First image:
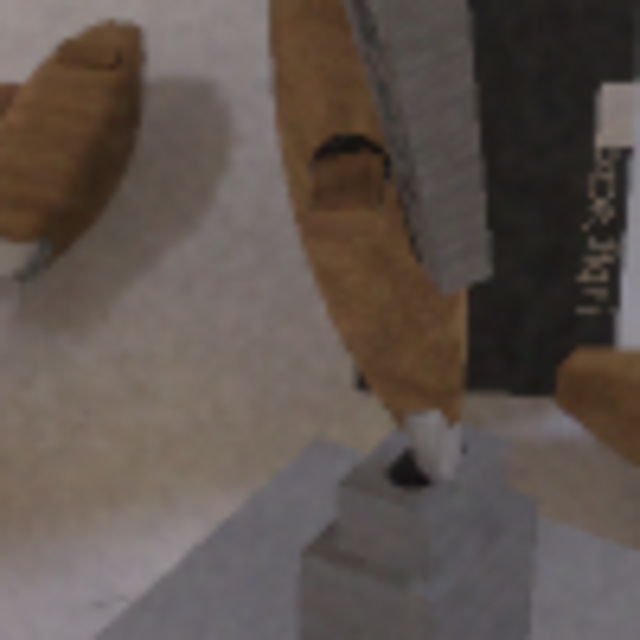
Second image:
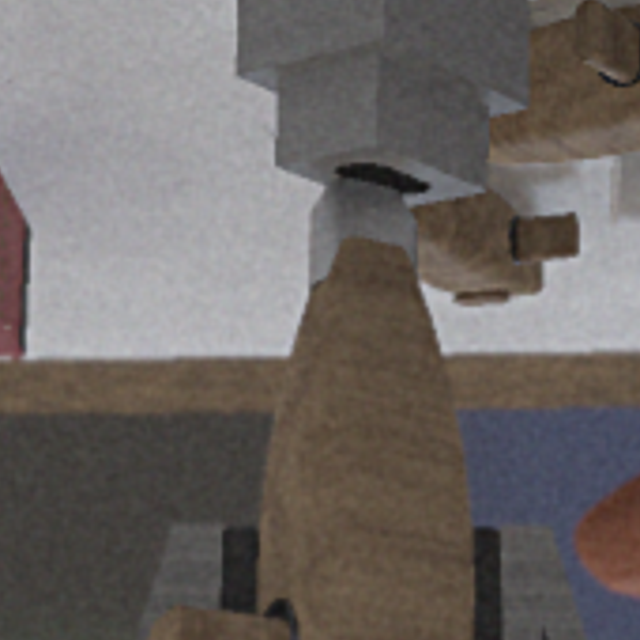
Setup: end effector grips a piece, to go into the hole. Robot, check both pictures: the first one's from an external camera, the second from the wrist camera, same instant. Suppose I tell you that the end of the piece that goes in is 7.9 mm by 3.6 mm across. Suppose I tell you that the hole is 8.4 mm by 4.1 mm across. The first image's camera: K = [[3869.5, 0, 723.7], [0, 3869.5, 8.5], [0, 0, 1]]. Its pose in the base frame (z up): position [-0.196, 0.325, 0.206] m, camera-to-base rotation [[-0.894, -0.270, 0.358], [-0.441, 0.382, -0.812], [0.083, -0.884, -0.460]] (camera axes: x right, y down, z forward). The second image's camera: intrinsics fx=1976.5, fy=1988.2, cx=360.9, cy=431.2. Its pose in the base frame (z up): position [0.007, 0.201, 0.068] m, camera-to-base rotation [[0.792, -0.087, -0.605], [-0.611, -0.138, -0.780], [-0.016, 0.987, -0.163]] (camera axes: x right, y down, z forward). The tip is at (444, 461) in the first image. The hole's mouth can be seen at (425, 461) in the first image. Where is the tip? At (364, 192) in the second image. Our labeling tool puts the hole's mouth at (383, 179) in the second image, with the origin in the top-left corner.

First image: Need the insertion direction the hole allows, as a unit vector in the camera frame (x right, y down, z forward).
[-0.08, 0.88, 0.46]
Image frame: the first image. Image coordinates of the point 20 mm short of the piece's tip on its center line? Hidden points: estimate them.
(392, 264)
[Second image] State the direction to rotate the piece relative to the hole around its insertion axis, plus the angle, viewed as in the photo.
clockwise, 27°
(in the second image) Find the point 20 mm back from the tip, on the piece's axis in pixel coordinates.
(364, 458)
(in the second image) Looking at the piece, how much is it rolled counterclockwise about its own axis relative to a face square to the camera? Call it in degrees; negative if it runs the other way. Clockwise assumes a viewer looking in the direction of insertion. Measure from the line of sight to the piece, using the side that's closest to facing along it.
-26
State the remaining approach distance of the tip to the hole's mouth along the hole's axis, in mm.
0.6 mm
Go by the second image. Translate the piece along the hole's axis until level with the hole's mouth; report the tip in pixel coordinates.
(364, 183)
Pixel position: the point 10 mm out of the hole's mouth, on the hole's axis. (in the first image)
(431, 356)
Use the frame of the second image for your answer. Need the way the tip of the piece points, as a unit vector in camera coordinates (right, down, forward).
[0.00, -0.91, 0.41]
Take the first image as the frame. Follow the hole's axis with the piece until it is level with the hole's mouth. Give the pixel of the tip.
(443, 467)
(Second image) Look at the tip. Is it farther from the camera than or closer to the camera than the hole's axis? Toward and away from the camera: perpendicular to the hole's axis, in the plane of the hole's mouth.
Farther
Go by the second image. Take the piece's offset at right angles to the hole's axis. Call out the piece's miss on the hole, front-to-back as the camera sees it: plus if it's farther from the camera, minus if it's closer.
+1.1 mm
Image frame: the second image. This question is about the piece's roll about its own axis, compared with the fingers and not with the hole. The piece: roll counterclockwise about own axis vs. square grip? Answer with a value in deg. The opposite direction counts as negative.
-26
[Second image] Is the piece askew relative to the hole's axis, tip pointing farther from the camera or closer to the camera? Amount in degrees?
15 degrees farther
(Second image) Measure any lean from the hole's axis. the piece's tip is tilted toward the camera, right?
no
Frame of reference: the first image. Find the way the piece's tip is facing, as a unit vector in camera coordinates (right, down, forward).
[0.16, 0.82, 0.54]
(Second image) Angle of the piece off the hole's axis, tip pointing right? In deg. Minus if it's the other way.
-1
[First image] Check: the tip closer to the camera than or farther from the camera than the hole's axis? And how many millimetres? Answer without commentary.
0.8 mm closer
